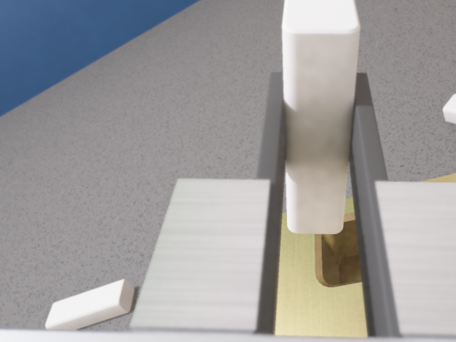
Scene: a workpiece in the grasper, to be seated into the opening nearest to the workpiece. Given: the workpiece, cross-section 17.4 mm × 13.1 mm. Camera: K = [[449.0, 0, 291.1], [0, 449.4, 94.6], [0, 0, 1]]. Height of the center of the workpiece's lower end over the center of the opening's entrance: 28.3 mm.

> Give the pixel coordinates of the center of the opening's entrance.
(345, 246)
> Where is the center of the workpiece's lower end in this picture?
(314, 205)
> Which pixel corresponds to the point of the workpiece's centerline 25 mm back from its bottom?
(317, 126)
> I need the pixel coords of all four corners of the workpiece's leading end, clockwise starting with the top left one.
(291, 181), (337, 181), (341, 233), (289, 232)
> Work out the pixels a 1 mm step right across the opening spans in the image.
3.4
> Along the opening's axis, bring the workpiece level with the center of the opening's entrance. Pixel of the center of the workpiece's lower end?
(348, 269)
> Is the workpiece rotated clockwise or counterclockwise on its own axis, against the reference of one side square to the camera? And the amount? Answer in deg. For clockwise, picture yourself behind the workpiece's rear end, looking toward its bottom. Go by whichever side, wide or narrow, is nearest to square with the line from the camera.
1.9 degrees counterclockwise
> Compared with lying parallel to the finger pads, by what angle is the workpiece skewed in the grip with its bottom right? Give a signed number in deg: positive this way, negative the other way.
0.0
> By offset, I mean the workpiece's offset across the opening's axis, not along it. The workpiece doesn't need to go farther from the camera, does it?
Yes, it does.
